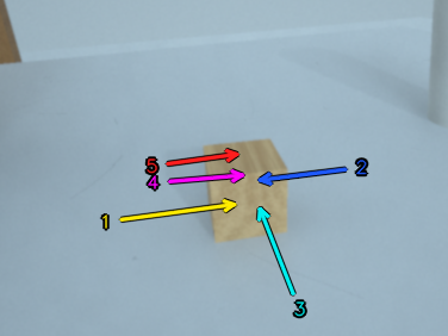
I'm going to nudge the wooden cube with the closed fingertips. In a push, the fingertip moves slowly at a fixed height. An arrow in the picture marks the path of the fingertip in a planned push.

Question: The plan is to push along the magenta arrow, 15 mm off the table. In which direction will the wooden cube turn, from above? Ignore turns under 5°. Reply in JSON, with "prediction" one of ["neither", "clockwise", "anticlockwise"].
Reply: {"prediction": "clockwise"}
